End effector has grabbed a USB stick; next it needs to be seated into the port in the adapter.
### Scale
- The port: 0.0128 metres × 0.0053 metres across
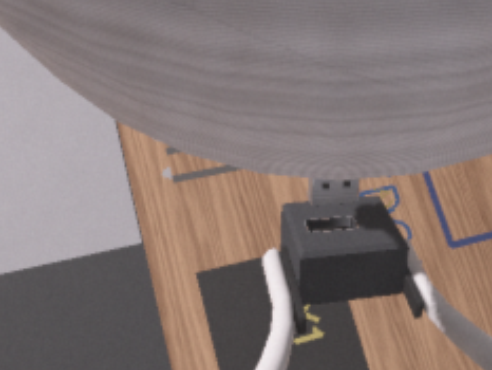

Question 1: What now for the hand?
It's lined up and straight, so slide it straight in.

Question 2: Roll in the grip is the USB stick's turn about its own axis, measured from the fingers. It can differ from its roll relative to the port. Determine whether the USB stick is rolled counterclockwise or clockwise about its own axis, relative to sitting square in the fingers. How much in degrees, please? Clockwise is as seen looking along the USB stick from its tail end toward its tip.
Counterclockwise, 15°
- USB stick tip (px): [332, 200]
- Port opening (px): [331, 224]
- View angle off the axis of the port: 56°
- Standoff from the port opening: 7.3 mm
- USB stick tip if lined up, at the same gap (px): [333, 200]
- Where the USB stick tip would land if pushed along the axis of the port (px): [330, 224]
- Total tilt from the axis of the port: 0°
